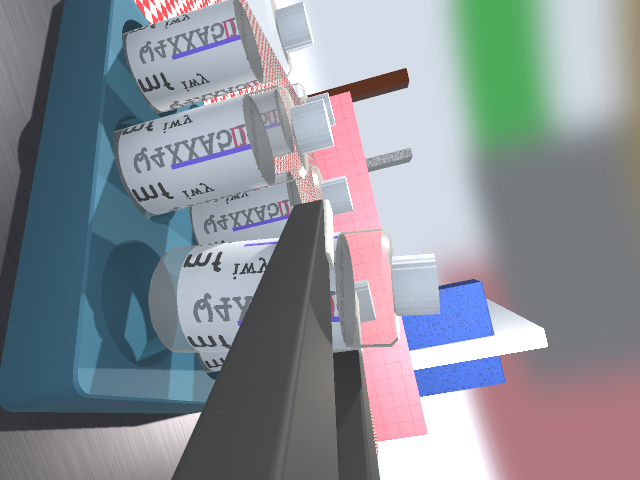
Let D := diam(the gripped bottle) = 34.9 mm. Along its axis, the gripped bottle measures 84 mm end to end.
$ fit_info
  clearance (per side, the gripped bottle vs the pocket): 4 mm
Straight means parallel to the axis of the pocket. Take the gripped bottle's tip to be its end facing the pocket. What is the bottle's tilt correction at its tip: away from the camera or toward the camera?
The tip needs 5° toward the camera.

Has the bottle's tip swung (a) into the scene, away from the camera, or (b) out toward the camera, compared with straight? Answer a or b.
a

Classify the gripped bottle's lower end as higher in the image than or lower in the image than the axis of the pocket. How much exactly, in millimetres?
Lower, 1 mm

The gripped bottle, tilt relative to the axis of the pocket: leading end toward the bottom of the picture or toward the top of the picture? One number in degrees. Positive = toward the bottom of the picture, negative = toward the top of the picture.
-8

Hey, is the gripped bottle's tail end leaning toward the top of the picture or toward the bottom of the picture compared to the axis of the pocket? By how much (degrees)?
Down, 8°
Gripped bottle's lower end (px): (177, 299)
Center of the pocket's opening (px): (144, 301)
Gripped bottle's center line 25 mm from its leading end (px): (246, 295)
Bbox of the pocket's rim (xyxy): [101, 239, 177, 367]
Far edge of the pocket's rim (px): (175, 295)
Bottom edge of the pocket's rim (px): (156, 364)
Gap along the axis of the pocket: 11 mm
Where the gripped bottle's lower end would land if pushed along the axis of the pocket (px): (148, 305)
